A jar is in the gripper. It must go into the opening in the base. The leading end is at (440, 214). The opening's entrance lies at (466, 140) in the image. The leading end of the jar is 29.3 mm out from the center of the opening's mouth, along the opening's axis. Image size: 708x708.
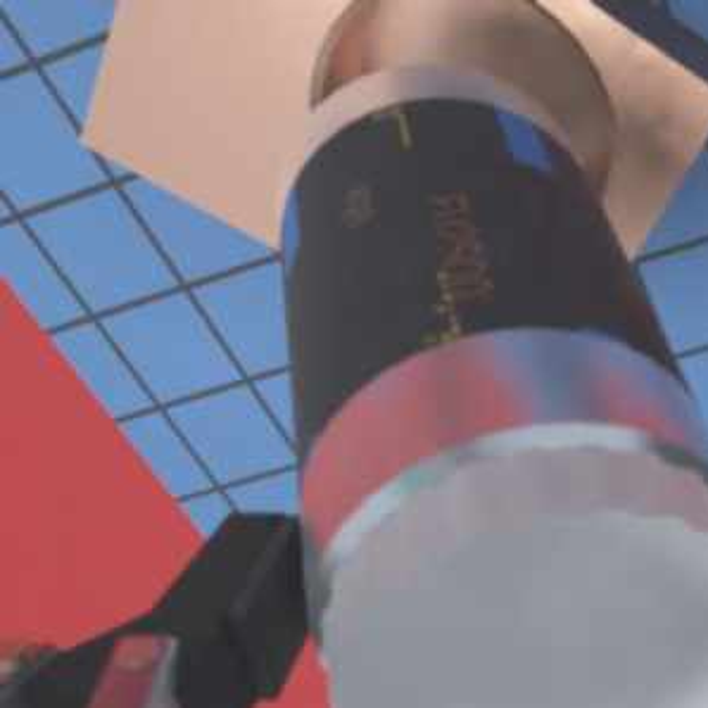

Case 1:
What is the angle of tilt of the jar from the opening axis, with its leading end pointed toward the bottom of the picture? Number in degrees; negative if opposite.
-8.3
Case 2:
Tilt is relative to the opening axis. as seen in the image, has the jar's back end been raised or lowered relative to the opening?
it's been lowered.
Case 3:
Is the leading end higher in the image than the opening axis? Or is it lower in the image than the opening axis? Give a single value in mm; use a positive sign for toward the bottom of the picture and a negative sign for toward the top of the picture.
+6
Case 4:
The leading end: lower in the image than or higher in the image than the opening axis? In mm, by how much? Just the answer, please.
6 mm lower
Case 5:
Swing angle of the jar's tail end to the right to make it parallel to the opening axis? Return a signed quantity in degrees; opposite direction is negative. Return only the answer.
-18.7
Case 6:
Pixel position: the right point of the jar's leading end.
(577, 191)
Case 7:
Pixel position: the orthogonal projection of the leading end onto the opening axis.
(435, 186)
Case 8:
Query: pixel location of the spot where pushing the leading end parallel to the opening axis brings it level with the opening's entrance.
(470, 166)
